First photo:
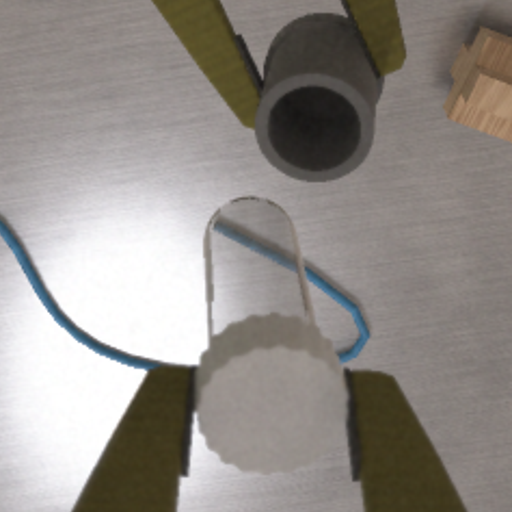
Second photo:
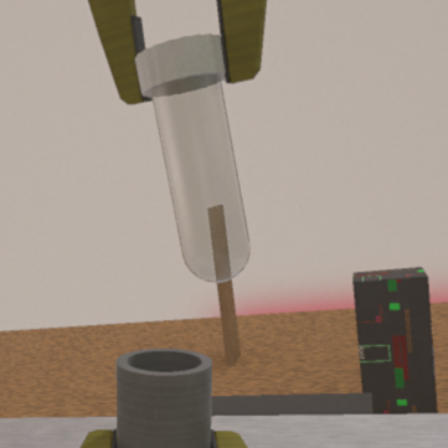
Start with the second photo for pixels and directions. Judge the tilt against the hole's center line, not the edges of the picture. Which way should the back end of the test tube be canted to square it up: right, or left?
It should be canted right.
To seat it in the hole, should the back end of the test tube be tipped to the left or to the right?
right
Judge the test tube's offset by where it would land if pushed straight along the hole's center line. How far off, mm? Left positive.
-14.6 mm
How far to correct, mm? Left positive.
14.6 mm
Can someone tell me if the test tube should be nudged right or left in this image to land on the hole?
It should be nudged left.
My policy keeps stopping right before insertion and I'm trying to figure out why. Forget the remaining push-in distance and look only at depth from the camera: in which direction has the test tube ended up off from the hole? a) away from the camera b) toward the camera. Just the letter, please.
a
